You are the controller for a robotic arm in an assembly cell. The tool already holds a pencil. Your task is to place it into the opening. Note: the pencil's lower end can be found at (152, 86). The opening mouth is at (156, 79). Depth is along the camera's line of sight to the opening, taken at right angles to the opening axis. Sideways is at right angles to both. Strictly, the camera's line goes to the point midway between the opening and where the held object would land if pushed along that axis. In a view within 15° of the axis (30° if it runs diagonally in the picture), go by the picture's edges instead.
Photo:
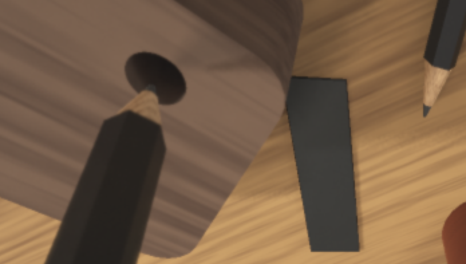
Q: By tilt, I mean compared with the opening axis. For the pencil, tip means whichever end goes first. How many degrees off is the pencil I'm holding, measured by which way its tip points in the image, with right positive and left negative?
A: -4°

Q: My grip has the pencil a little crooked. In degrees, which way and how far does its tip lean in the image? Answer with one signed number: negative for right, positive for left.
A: 4°

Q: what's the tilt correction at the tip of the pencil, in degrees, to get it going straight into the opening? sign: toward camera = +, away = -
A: +4°

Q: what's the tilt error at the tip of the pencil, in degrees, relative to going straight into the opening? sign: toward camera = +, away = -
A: -4°

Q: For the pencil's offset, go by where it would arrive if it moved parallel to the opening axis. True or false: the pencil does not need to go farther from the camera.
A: False

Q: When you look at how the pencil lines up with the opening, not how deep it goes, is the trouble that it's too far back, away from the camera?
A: No
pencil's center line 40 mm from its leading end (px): (104, 231)
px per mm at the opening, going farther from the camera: 4.5
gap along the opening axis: 4.8 mm
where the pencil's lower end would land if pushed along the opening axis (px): (159, 74)
